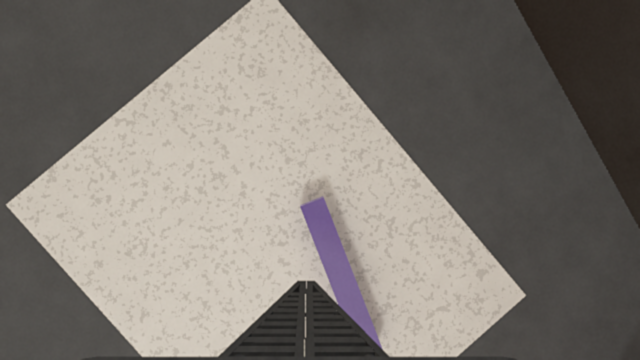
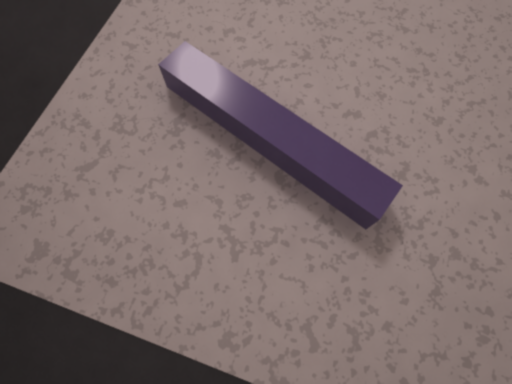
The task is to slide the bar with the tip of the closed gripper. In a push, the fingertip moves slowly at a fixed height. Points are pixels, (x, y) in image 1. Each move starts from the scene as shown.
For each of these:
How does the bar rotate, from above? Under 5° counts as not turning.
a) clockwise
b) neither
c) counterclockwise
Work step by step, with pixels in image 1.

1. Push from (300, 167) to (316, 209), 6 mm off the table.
Center of mass: (340, 276)
Looking along the push, its line passes 1 mm left of the center of mass.
That leaves almost no lever to turn it.
Answer: b

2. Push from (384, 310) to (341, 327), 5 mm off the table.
Center of mass: (340, 276)
Looking along the push, its line passes 54 mm left of the center of mass.
Pushing on the left turns it clockwise.
Answer: a
